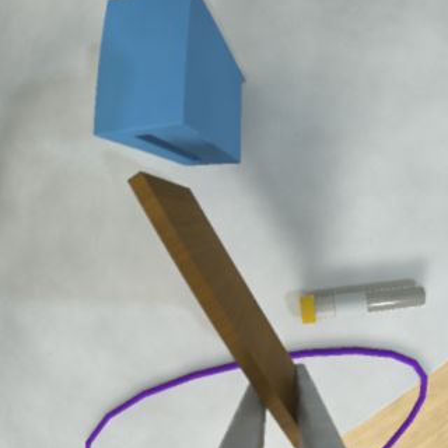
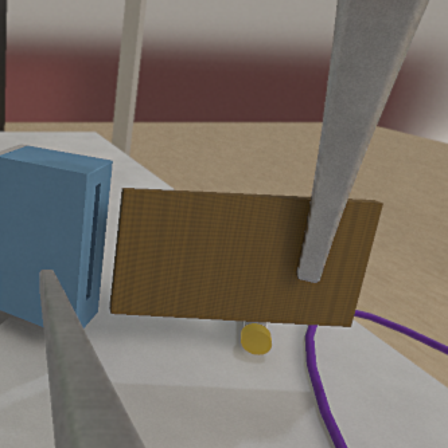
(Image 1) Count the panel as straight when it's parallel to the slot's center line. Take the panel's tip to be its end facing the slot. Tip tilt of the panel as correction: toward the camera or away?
As correction, the tip should be tilted 11° toward the camera.
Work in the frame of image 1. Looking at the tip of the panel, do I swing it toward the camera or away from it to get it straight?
Toward
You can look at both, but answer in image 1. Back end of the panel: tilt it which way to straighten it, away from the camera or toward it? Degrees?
Away from the camera, 11°
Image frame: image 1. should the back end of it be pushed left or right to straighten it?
left
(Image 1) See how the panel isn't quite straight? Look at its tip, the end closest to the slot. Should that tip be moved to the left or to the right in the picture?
Right
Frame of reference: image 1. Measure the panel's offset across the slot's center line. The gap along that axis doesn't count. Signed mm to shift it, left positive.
-3.8 mm
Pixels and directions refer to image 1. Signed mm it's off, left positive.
3.8 mm
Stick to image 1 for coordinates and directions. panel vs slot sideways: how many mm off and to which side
3.8 mm, left
